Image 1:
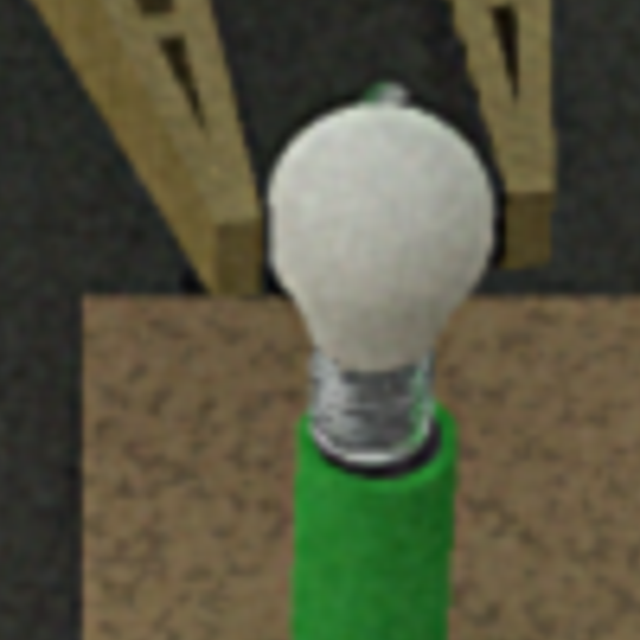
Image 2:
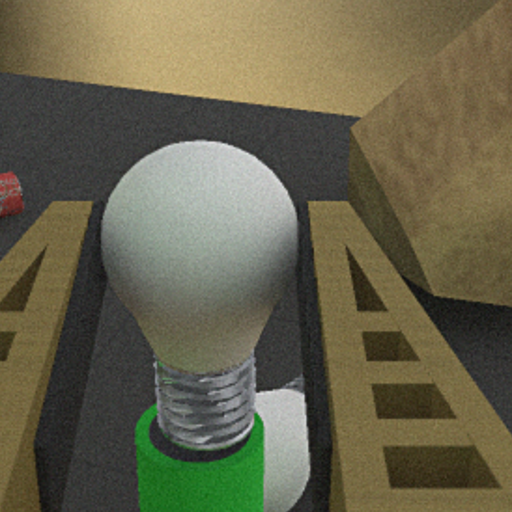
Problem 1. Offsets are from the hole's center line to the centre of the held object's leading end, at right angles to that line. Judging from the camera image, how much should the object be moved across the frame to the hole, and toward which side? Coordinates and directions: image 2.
0.9 mm toward the left
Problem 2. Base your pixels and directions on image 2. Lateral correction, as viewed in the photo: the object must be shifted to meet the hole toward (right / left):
Left
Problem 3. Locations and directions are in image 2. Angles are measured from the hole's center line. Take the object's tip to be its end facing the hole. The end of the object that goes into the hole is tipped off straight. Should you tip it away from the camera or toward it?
toward
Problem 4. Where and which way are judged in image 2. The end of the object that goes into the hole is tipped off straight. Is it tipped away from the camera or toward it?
away
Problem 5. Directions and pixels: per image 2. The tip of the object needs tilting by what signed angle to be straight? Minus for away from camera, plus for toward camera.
+2°
